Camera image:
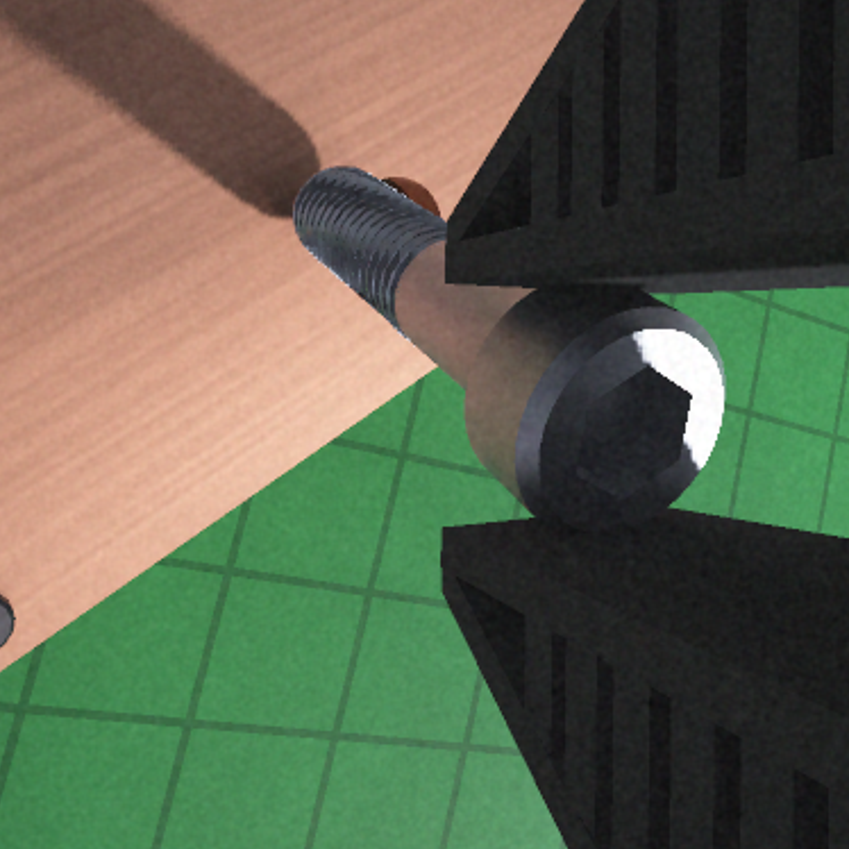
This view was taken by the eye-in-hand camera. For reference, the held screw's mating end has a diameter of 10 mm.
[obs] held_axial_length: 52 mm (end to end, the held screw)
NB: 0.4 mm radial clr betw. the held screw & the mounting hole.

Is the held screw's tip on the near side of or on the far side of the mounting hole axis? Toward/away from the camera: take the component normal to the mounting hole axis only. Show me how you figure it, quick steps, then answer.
Tip at [338, 212], mounting hole at [397, 226]
Gap along the axis ≈ 5.1 mm
Pushed straight in, it lands at [320, 209]
Its miss has a component of 77.8 px to the near side
Scale that way ≈ 8.86 px/mm
Offset = 77.8 / 8.86 = 8.8 mm
=> near side
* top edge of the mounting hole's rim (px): [404, 177]
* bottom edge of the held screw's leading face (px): [328, 257]
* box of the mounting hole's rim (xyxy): [350, 176, 441, 275]
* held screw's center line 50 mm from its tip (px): [617, 419]
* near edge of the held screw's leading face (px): [292, 205]
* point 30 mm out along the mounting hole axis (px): [544, 250]
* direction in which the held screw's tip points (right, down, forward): [-0.53, -0.34, 0.78]
